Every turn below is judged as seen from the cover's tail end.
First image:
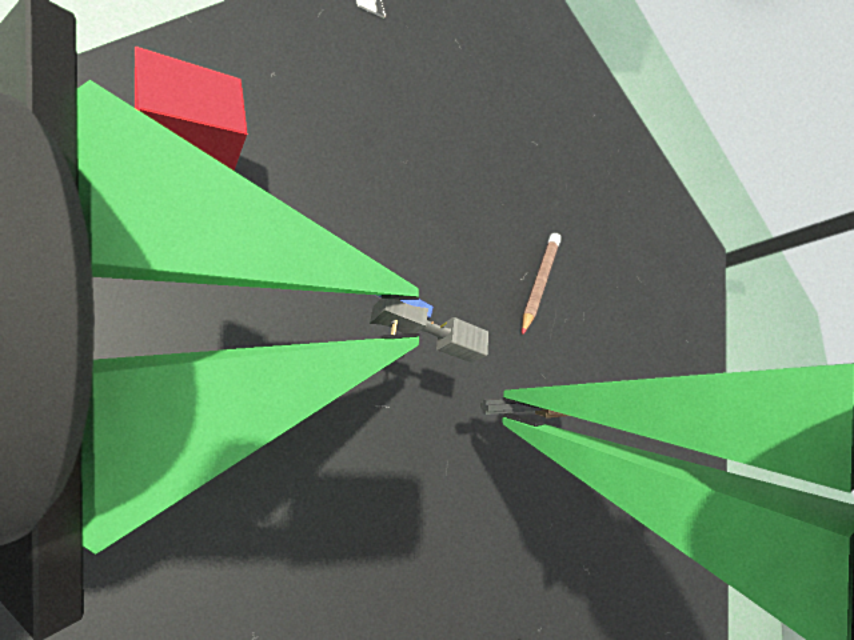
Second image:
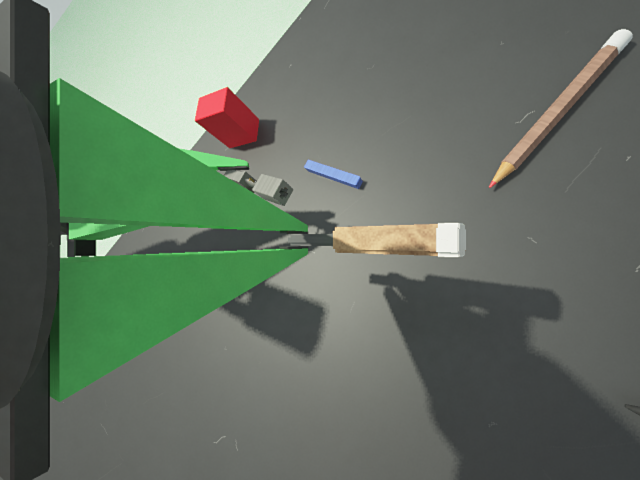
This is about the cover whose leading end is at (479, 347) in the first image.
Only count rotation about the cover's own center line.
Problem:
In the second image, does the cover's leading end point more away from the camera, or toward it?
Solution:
Toward
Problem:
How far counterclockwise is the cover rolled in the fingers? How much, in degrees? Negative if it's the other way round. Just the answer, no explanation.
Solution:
23
